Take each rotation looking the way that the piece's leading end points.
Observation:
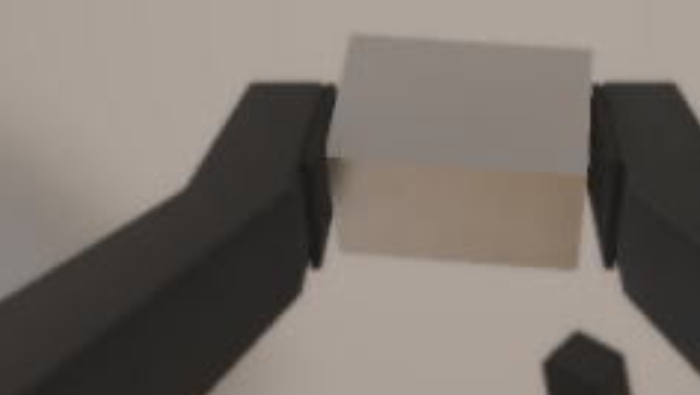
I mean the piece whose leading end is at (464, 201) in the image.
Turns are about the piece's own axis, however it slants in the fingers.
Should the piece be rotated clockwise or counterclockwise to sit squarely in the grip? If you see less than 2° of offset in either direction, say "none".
Counterclockwise
